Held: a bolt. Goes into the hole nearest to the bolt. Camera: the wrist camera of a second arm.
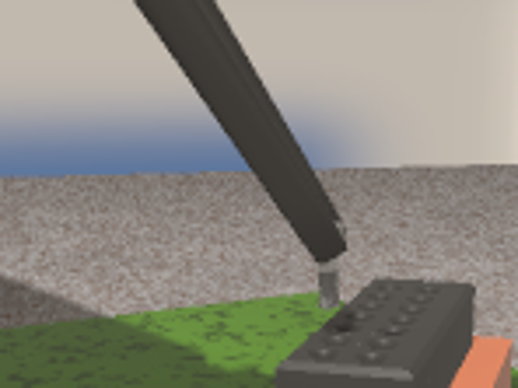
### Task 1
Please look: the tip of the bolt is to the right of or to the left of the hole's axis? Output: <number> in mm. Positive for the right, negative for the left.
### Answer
-1.9

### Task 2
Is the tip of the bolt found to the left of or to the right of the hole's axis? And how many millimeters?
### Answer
Left, 1.9 mm

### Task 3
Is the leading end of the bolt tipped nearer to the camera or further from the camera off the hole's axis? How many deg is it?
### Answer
Hard to tell from this view: somewhere between 12° nearer and 28° further. A closer look or another angle would help.

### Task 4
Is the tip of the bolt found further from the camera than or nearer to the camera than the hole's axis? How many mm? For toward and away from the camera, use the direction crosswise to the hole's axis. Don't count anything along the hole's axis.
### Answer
Unclear from this view: probably between 4.0 mm nearer and 12.0 mm further. A closer look or another angle would help.

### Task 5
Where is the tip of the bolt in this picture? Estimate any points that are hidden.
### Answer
(329, 307)

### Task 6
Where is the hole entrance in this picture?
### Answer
(336, 340)

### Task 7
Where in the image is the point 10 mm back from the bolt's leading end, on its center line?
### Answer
(328, 271)

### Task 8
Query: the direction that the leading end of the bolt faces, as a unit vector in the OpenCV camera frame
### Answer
[0.05, 0.98, 0.22]

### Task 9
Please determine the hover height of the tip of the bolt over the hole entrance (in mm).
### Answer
8.5 mm

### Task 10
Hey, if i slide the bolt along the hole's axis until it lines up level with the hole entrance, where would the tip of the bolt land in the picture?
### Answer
(329, 336)

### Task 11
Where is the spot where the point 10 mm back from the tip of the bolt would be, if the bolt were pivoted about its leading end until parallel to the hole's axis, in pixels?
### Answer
(329, 272)

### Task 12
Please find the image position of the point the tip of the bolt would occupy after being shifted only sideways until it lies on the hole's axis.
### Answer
(336, 310)
